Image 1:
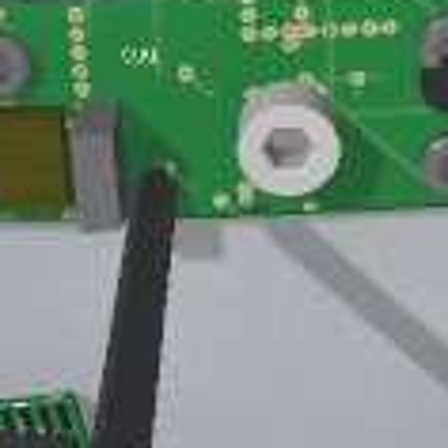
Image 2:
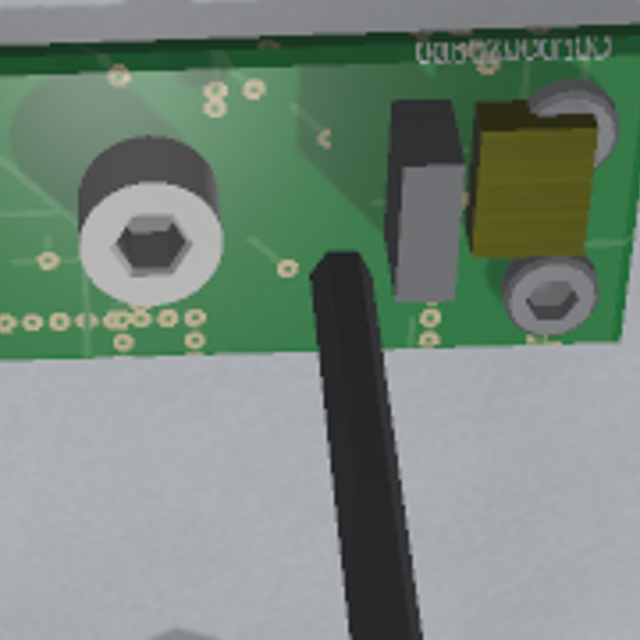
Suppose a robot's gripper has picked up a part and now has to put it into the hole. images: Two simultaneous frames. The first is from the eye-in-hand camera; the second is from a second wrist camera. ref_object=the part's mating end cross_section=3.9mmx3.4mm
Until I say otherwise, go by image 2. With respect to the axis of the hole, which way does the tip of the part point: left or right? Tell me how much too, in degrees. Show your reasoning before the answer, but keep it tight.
Tip at [340, 272]
30 mm back along its center line: [378, 578]
If it were straight, that would be at [384, 578]
The difference has a component of 5.7 px left
At about 18.56 px/mm, that's 5.7 / 18.56 = 0.3 mm
Its tail end leans asin(0.3 / 30) = 1° that way, so its tip points right
Answer: Right, 1 deg
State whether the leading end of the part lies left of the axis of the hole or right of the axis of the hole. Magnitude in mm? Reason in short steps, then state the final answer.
Tip at [340, 272], hole at [151, 245]
Gap along the axis ≈ 4.8 mm
Pushed straight in, it lands at [334, 230]
Its miss has a component of 184.1 px right
Scale that way ≈ 15.79 px/mm
Offset = 184.1 / 15.79 = 11.7 mm
Answer: Right, 11.7 mm
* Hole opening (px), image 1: [288, 151]
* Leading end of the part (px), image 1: [156, 185]
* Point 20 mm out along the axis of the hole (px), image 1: [292, 258]
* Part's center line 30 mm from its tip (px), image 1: [130, 374]
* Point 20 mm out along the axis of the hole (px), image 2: [161, 432]
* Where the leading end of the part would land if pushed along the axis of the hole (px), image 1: [160, 162]
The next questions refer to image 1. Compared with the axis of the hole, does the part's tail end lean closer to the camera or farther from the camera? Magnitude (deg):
0 deg
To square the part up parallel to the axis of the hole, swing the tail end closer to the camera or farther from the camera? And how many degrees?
0 deg
